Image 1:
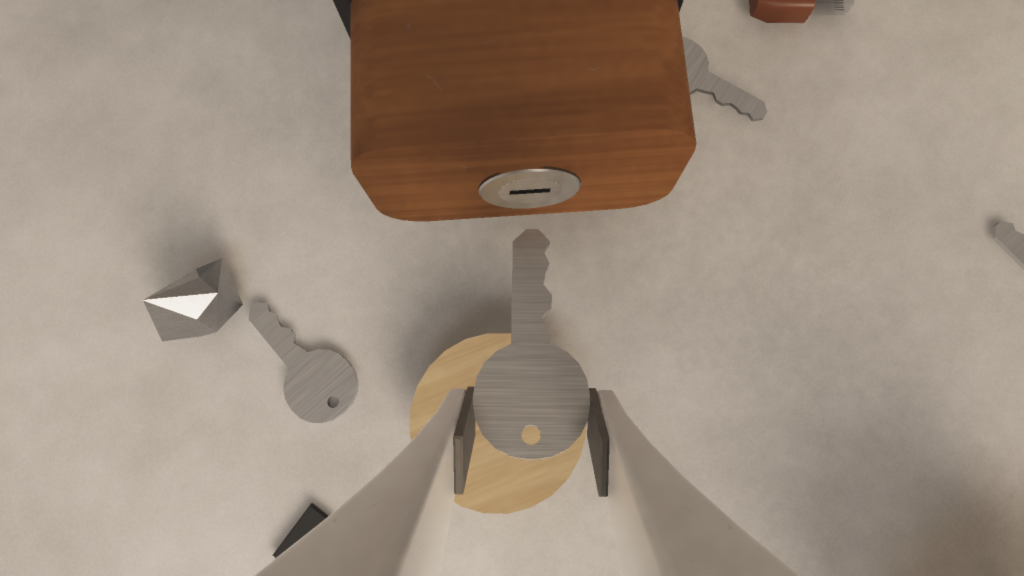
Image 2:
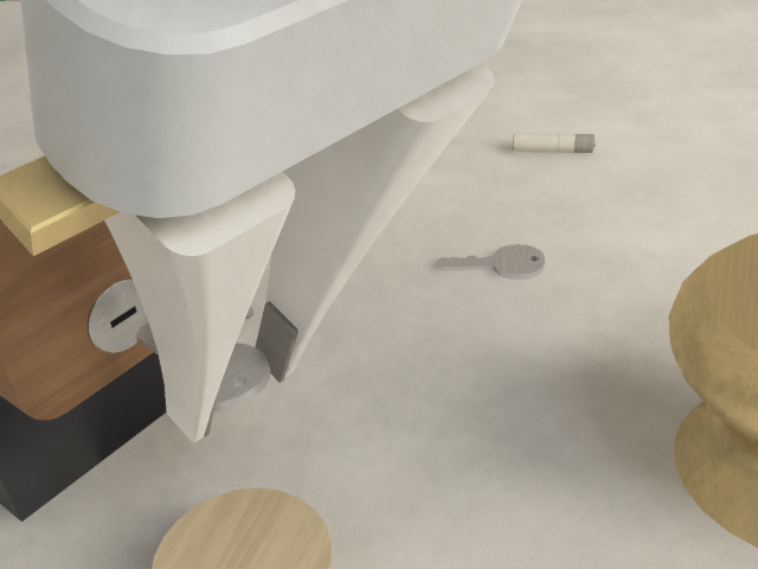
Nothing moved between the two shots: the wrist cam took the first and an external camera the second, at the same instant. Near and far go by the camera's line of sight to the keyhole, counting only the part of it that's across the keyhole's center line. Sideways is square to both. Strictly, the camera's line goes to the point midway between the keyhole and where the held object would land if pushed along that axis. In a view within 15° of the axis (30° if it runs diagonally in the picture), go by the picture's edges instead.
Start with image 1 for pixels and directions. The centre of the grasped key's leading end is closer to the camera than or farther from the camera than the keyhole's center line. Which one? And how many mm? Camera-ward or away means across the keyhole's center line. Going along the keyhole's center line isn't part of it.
0.1 mm farther
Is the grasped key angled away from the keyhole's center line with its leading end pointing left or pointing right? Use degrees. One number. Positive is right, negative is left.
4
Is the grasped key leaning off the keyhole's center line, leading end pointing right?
yes
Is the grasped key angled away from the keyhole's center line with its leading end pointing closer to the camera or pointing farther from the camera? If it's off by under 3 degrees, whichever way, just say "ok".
farther
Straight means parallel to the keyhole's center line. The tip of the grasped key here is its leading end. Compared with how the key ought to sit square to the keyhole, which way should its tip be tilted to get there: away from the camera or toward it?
Toward it
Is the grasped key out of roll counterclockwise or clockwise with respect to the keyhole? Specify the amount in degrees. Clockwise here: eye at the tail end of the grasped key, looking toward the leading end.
0 degrees
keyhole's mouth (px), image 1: [529, 191]
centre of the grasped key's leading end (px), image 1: [532, 230]
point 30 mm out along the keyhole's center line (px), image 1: [538, 319]
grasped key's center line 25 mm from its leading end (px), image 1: [531, 338]
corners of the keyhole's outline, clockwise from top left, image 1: [509, 190], [550, 187], [550, 192], [509, 194]
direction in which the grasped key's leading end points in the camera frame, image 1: [0.02, -0.96, 0.29]
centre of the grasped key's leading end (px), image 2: [143, 328]
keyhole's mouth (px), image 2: [123, 316]
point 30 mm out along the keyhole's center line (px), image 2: [189, 353]
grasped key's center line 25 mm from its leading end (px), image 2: [194, 358]
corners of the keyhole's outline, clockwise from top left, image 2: [109, 321], [135, 305], [137, 312], [112, 328]
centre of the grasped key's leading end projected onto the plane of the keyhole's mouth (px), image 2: [123, 317]
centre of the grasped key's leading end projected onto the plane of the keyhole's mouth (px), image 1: [529, 191]
